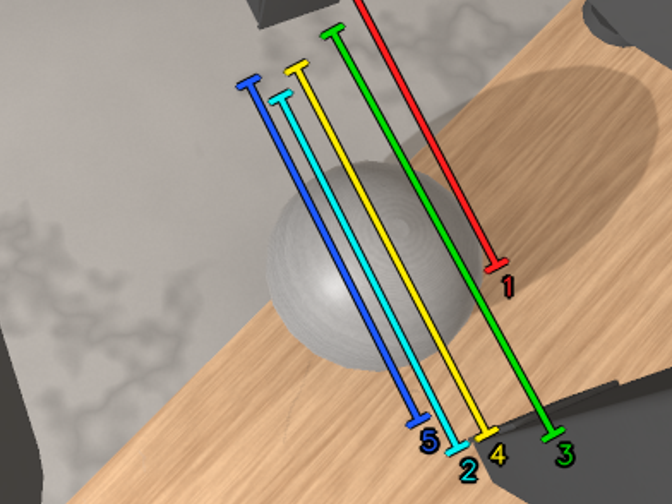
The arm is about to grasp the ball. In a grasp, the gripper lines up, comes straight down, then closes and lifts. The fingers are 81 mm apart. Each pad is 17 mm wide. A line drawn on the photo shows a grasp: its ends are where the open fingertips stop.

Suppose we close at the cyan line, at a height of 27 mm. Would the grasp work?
Yes
